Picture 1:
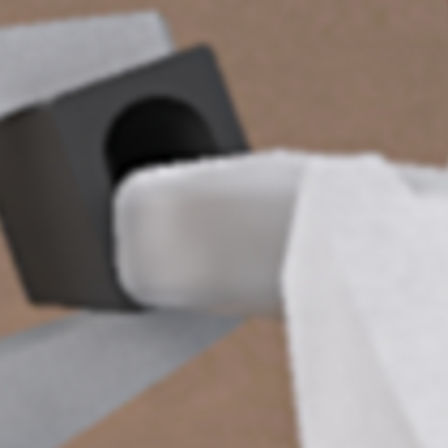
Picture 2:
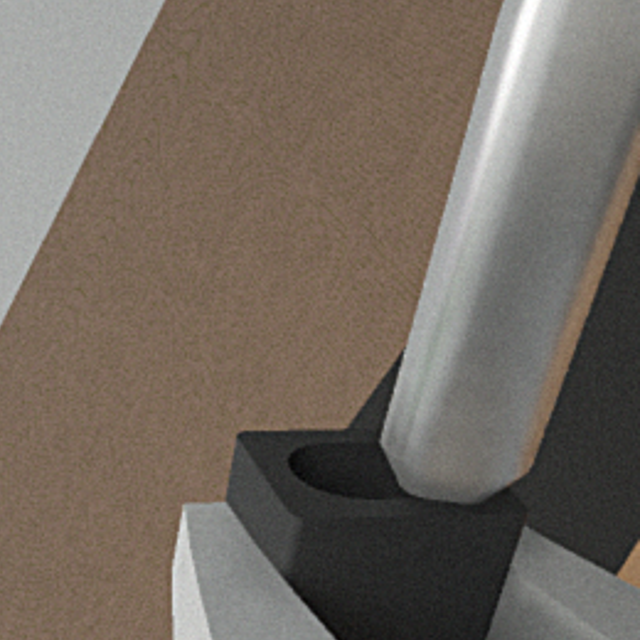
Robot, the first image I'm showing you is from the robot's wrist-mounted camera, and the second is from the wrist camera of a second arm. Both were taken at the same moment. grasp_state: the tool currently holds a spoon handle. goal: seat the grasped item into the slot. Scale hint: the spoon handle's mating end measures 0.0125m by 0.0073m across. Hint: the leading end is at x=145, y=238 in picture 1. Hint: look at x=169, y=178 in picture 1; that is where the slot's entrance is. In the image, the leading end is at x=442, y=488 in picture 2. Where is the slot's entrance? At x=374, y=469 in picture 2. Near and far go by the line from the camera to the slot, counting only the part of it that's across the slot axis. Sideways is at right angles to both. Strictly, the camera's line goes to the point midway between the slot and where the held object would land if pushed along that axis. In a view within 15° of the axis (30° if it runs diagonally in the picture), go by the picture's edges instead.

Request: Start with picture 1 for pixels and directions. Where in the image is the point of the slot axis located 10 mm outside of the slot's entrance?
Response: x=203, y=172
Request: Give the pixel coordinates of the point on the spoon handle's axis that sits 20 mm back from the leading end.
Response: x=204, y=237
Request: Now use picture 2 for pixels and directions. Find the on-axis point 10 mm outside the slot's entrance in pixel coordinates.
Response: x=398, y=374
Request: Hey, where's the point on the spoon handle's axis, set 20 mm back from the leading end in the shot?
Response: x=507, y=288
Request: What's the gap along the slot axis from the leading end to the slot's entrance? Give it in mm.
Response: 0.3 mm
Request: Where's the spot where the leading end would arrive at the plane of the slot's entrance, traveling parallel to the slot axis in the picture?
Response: x=442, y=490
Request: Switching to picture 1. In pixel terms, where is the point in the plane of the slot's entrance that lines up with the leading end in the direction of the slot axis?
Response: x=144, y=238
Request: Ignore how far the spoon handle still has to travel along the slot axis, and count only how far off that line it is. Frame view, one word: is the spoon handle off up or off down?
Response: down
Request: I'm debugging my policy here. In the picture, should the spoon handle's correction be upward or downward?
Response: Upward
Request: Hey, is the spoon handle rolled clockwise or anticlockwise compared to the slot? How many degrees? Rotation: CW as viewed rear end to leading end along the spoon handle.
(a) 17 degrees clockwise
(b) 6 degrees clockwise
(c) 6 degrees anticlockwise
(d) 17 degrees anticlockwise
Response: a
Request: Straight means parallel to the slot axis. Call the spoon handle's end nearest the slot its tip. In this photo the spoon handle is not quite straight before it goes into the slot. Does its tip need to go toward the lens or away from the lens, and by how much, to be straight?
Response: Toward the lens, 3°
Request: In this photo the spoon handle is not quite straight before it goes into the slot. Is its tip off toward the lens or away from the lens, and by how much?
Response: Away from the lens, 3°
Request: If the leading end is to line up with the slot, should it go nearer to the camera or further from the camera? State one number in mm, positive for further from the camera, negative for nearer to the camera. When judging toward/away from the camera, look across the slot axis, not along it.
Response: 3.1
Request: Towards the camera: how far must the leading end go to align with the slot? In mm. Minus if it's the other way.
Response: -3.1
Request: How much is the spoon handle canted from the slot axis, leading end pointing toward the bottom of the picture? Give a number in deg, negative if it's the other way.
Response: -1
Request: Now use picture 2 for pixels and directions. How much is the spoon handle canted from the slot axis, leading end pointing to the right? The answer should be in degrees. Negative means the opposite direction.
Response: -1
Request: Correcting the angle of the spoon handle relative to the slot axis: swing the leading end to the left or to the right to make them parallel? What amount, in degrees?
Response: 1 degree right
